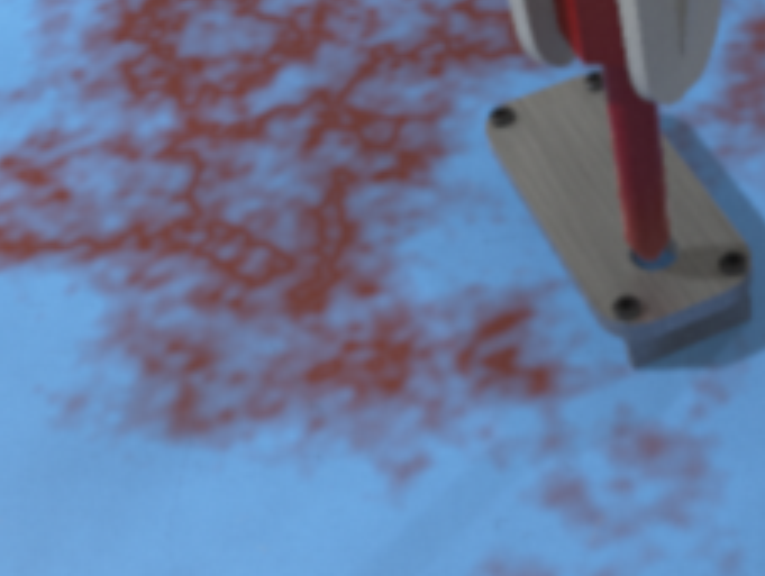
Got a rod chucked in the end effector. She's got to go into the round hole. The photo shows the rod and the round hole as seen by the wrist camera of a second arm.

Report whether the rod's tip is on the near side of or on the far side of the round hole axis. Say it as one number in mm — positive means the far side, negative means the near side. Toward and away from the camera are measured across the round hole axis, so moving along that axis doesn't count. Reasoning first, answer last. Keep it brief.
Tip at x=650, y=255, round hole at x=654, y=252
Gap along the axis ≈ 2.7 mm
Pushed straight in, it lands at x=651, y=265
Its miss has a component of 12.6 px to the near side
Scale that way ≈ 3.43 px/mm
Offset = 12.6 / 3.43 = 3.7 mm
Final answer: -3.7
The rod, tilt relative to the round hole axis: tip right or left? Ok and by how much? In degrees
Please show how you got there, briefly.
Tip at x=650, y=255
30 mm back along its center line: x=636, y=135
If it were straight, that would be at x=634, y=137
The difference has a component of 1.9 px right
At about 5.41 px/mm, that's 1.9 / 5.41 = 0.4 mm
Its top leans asin(0.4 / 30) = 1° that way, so its tip points left
Final answer: 1° left
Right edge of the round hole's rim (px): x=679, y=248
